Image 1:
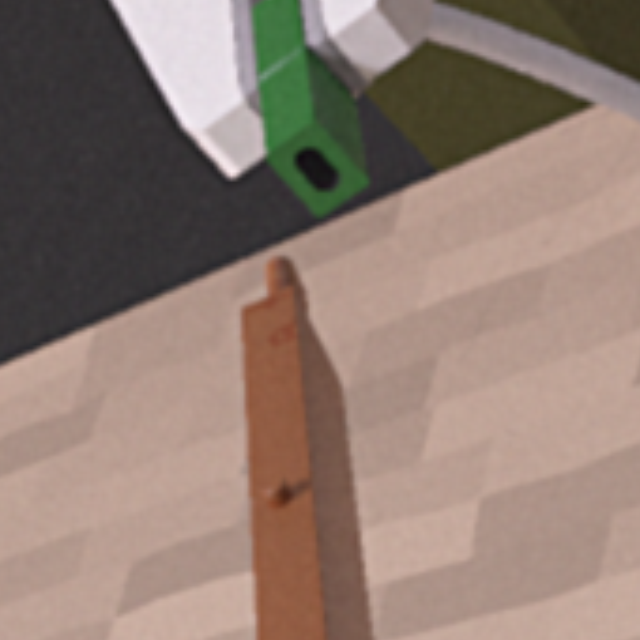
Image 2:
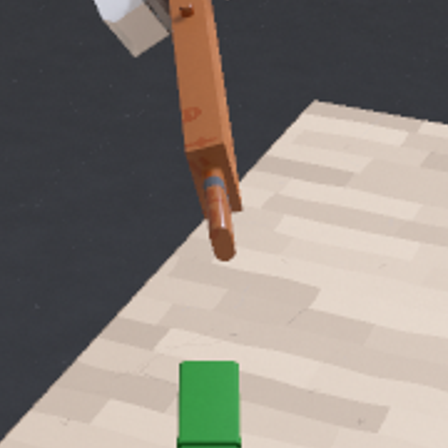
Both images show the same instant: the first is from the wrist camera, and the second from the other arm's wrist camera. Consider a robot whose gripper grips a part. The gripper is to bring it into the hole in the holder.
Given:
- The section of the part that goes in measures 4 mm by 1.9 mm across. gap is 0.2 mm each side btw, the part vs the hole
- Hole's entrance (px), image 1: x=317, y=169
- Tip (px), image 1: x=285, y=280
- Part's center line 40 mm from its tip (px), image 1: x=314, y=602
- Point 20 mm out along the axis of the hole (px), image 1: x=336, y=322
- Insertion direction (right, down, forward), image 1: [-0.05, -0.65, 0.76]
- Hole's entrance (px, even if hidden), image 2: x=209, y=396
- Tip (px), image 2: x=222, y=244
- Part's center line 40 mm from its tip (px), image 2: x=194, y=25
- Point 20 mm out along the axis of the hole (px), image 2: x=209, y=273
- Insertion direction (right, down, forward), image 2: [0.00, 0.60, -0.80]
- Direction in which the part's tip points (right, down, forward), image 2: [0.07, 0.69, -0.72]
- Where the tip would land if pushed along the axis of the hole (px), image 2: x=224, y=356
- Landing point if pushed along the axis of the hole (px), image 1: x=271, y=142
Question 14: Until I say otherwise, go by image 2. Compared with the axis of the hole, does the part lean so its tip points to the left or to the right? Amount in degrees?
Right, 4 deg
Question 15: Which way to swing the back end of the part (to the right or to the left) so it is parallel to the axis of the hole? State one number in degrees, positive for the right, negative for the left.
+4
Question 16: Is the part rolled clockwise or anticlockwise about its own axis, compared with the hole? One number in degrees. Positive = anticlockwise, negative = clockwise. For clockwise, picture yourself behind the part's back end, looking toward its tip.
-14
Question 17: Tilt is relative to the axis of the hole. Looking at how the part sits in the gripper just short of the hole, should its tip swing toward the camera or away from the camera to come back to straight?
Its tip should swing 7° toward the camera.
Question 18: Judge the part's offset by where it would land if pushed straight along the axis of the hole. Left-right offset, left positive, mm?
-1.2 mm
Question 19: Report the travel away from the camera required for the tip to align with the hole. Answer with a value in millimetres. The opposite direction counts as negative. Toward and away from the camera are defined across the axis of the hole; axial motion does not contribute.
+3.8
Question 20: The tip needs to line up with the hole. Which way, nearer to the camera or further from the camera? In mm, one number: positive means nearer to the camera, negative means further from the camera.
-3.8
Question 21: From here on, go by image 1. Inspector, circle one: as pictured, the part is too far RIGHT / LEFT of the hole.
Left
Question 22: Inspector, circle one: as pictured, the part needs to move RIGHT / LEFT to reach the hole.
Right
